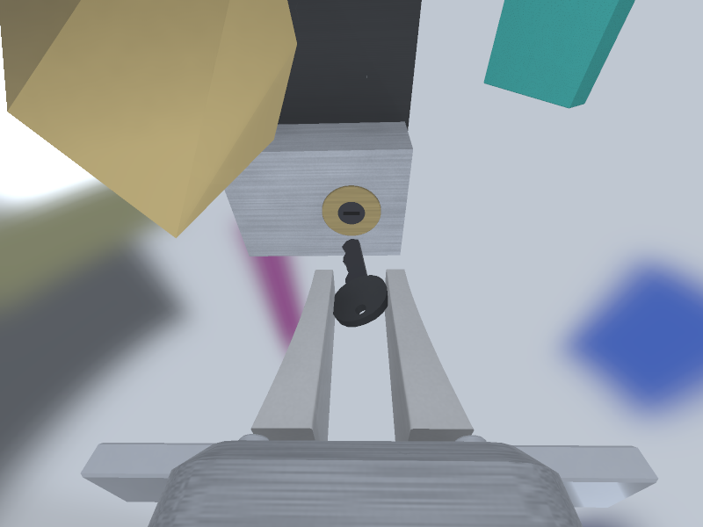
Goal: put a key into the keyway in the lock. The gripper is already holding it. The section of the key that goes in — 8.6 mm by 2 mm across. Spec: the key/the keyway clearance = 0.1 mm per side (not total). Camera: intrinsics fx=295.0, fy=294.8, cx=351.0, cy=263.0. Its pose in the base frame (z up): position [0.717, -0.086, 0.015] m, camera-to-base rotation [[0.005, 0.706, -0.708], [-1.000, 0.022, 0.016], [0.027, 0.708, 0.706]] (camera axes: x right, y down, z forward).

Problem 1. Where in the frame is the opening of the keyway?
(351, 213)
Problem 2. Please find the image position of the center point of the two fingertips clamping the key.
(359, 287)
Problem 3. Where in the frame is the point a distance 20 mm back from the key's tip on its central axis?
(354, 267)
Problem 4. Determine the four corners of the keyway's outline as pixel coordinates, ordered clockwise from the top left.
(343, 211), (359, 211), (359, 215), (343, 215)
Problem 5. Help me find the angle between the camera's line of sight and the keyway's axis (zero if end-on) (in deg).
35
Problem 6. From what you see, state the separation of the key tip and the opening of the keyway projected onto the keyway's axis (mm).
29.0
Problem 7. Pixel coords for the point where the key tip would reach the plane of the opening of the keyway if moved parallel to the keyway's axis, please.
(350, 205)
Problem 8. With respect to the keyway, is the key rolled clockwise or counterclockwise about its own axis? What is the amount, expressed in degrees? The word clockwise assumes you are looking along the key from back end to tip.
23 degrees counterclockwise
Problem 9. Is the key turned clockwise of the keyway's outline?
No.
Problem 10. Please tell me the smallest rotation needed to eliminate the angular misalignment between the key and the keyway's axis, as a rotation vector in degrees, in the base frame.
[0, -10, 7]
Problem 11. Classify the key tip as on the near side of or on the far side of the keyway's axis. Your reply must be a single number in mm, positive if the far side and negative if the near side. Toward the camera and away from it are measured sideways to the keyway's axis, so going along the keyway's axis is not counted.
-5.0
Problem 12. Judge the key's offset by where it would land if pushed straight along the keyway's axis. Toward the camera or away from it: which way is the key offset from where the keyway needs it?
Toward
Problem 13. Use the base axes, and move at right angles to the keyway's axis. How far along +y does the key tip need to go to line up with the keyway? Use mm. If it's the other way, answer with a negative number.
-0.1
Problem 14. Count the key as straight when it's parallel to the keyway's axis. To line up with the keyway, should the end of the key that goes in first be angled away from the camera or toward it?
toward
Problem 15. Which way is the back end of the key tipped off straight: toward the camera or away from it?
The back end is tipped toward the camera.
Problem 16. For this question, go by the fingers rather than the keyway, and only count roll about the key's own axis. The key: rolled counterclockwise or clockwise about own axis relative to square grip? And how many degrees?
23 degrees counterclockwise
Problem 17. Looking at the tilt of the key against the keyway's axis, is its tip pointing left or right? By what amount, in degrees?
6 degrees left
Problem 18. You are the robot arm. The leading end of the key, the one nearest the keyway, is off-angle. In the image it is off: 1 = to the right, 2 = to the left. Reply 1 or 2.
2
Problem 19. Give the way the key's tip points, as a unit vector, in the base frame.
[-0.98, 0.10, 0.17]
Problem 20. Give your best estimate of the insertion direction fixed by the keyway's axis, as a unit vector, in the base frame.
[-1.00, -0.02, 0.00]
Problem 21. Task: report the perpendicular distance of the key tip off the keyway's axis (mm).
5.0
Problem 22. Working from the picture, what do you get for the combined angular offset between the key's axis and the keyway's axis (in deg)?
12
